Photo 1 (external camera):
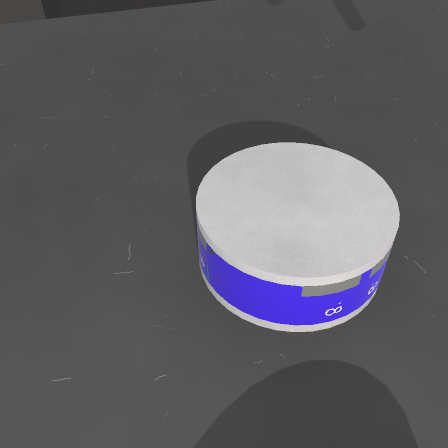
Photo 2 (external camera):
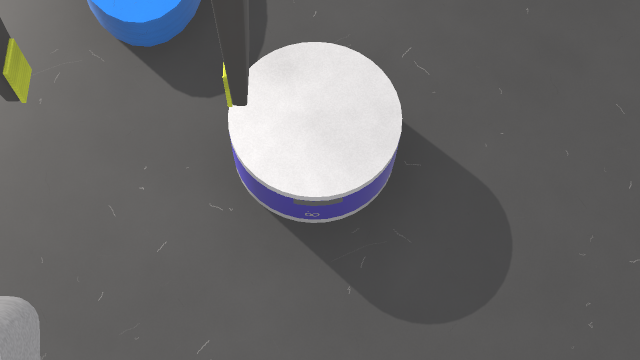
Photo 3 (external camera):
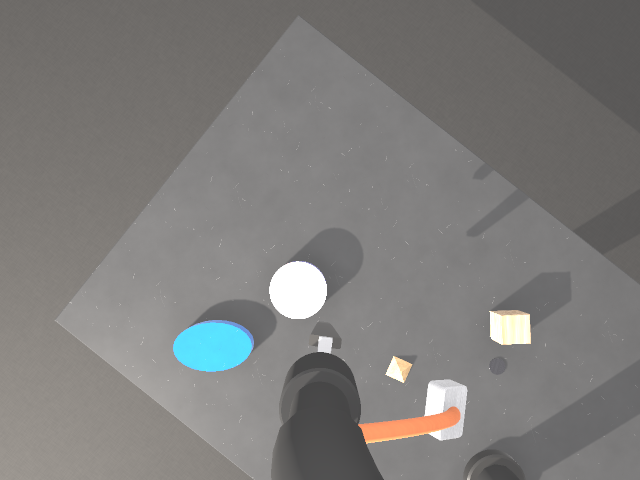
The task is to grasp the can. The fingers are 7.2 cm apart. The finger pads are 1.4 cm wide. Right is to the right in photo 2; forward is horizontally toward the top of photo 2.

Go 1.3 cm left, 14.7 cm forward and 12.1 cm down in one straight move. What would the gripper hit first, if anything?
The oval block
